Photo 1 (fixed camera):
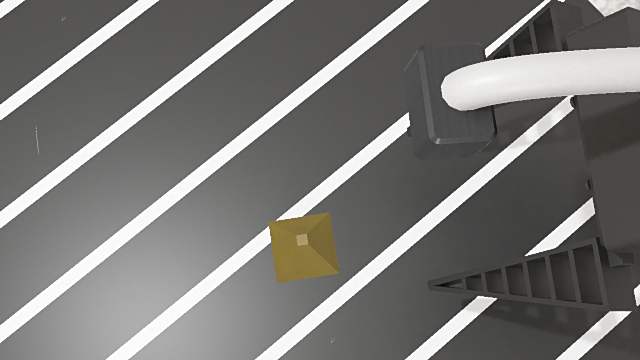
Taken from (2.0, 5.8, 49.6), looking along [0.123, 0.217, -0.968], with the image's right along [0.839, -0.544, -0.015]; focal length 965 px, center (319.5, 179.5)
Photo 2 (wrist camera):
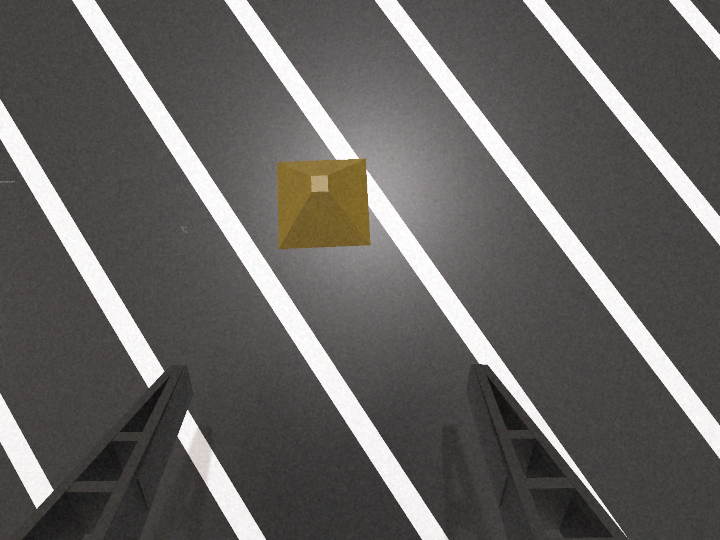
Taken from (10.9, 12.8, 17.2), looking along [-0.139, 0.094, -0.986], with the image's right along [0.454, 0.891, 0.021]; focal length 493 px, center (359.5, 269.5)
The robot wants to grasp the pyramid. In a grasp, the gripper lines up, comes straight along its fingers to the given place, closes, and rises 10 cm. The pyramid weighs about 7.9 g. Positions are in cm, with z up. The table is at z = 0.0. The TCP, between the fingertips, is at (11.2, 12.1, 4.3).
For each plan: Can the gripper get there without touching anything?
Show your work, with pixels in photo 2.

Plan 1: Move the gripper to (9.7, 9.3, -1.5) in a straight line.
Path of the gripper's tip: (330, 379) to (250, 369)
Height above the table: 4.3 cm to -1.5 cm
After 4.6 cm, a finger hits the table at (376, 382).
Answer: No.
